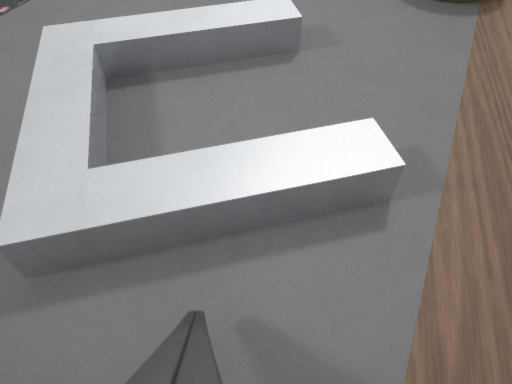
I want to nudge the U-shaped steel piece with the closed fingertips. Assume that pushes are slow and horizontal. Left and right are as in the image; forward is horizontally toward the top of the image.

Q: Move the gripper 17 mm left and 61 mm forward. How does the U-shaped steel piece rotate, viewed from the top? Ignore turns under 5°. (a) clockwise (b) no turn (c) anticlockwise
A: b
